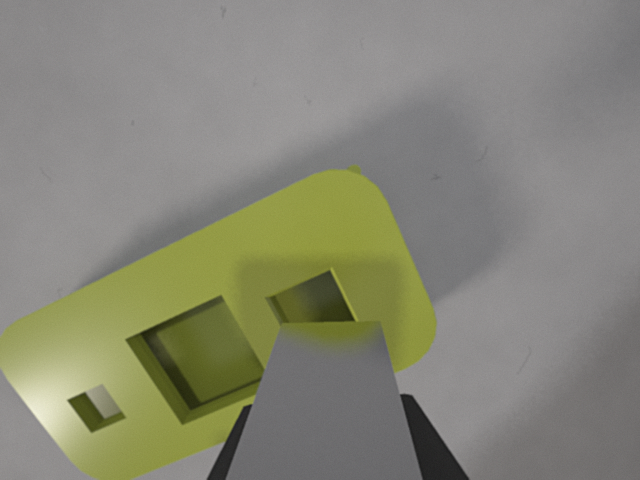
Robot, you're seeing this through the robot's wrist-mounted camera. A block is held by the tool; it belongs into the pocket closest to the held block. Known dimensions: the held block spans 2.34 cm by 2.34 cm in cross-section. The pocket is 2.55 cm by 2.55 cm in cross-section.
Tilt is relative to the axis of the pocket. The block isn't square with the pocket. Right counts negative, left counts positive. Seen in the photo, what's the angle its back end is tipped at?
2°
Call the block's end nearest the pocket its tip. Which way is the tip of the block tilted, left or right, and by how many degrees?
Right, 2 degrees
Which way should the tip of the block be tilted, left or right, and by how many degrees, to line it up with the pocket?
Left, 2 degrees
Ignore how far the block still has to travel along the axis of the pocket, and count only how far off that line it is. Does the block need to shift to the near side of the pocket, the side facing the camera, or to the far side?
far
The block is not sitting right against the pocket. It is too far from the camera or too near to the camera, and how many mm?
Too near to the camera, by 5.2 mm.
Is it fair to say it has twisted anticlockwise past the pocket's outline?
No
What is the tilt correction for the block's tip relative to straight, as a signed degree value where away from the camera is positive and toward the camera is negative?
+2°
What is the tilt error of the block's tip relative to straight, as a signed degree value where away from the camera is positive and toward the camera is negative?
-2°
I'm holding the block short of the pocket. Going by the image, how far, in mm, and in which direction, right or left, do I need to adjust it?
5.9 mm, left
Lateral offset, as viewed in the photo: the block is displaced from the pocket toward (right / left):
Right
